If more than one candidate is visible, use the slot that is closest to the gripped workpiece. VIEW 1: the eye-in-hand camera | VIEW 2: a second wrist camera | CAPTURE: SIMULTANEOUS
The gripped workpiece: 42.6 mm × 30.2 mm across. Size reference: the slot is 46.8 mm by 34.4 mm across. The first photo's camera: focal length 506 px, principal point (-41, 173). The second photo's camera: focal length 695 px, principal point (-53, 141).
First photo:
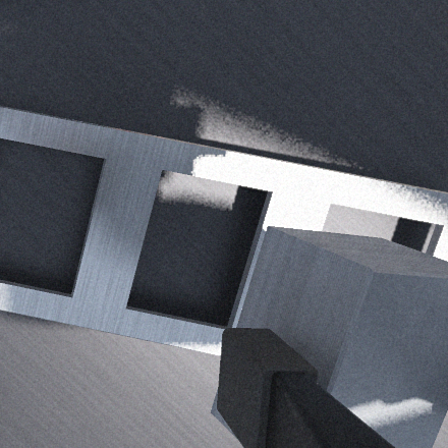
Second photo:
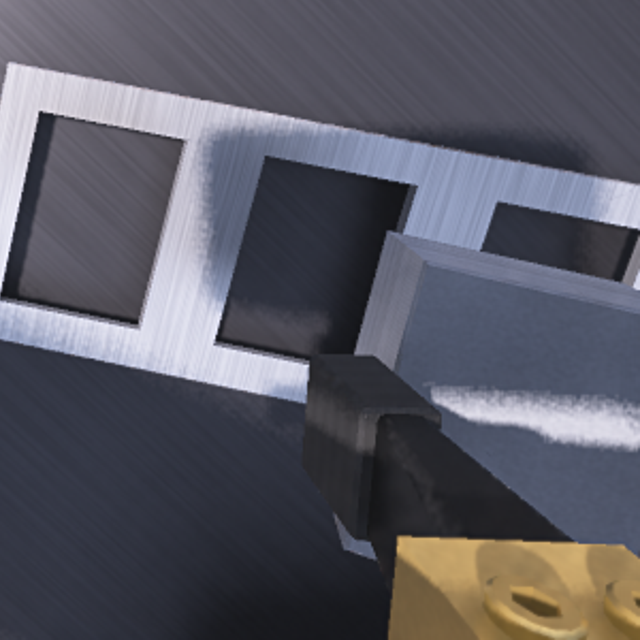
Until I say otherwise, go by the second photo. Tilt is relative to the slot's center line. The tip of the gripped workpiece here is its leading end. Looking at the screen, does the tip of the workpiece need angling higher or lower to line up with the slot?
Higher
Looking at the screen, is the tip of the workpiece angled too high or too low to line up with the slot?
Too low
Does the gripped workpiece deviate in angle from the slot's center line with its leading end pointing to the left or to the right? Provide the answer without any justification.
right
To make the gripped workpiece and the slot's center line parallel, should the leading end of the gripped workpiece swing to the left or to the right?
left
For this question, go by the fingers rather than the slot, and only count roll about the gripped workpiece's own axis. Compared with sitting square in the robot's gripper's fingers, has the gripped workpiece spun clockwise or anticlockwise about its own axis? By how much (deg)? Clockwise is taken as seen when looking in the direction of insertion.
11° clockwise
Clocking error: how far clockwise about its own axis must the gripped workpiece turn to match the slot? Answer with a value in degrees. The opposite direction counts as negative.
1
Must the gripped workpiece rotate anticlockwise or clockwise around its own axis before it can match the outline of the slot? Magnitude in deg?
1° clockwise
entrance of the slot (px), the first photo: (197, 251)
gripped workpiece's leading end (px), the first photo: (293, 324)
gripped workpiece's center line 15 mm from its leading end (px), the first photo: (361, 365)
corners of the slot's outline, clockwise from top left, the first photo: (162, 169), (273, 191), (231, 330), (125, 308)
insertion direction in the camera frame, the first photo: [0.07, -0.16, 0.98]
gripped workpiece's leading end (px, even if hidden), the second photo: (460, 384)
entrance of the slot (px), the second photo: (312, 267)
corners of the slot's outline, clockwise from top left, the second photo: (265, 155), (418, 185), (358, 375), (213, 345)
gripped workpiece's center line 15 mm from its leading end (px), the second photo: (496, 427)
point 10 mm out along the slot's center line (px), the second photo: (333, 283)
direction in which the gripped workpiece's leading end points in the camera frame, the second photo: [0.36, -0.07, 0.93]
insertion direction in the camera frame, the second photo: [0.07, -0.16, 0.98]
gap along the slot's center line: 52.1 mm
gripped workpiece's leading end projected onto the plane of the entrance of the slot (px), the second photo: (312, 270)
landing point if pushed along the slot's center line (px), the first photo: (197, 249)
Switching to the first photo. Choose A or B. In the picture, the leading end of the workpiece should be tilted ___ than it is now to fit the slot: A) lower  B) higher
A
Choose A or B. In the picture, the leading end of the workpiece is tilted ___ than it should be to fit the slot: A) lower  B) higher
B
